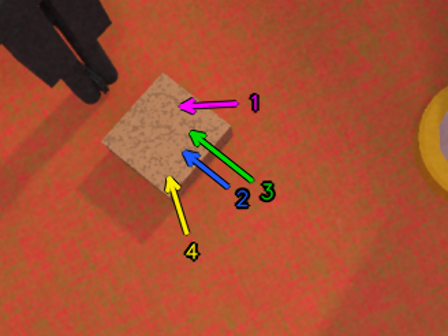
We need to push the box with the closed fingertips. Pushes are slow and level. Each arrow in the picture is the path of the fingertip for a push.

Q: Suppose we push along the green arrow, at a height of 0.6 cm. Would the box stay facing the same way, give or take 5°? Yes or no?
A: No
